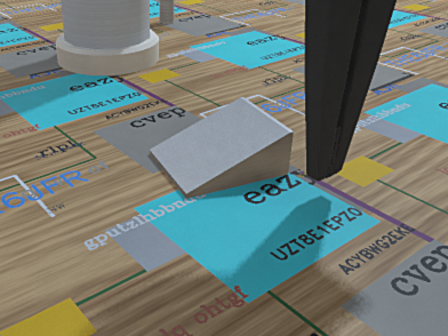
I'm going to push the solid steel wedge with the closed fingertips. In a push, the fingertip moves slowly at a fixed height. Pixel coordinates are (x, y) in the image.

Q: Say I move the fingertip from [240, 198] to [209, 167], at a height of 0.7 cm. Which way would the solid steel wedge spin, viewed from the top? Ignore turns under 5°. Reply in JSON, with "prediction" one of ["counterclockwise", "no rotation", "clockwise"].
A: {"prediction": "clockwise"}
